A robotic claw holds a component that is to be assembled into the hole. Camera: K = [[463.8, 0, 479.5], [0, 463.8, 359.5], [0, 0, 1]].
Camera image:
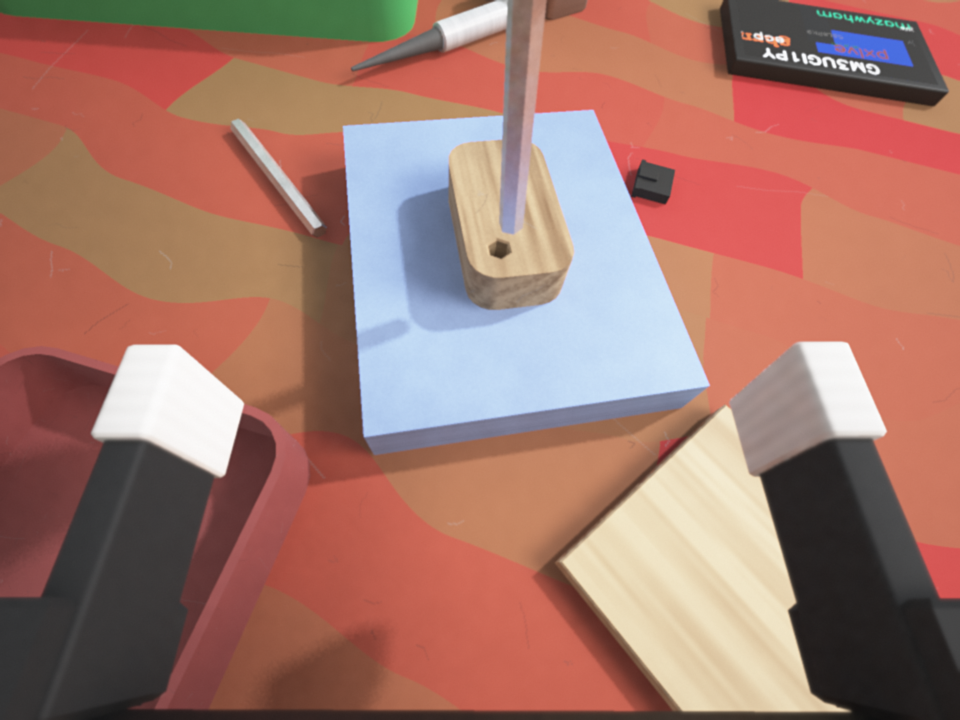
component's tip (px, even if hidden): (510, 226)
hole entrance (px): (498, 248)
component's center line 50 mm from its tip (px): (523, 39)
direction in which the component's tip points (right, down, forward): [0.01, 0.44, 0.90]
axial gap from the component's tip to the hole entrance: 13.2 mm
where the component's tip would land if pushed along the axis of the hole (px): (505, 256)

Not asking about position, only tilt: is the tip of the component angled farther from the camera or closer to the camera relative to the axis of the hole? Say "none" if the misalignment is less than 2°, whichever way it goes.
none

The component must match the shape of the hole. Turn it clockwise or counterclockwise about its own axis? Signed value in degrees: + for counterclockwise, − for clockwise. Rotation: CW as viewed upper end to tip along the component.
-4

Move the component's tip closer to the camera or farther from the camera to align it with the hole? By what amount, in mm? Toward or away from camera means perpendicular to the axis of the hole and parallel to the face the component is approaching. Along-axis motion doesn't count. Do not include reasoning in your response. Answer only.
farther, 2.8 mm

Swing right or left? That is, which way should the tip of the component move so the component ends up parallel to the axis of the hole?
left

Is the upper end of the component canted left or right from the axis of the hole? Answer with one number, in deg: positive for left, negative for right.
4
